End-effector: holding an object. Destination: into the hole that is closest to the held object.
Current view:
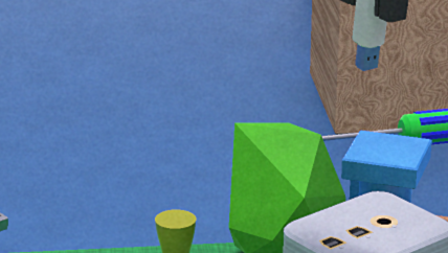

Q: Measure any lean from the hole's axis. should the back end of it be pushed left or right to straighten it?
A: left

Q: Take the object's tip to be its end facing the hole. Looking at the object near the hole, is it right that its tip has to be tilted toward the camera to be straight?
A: Yes
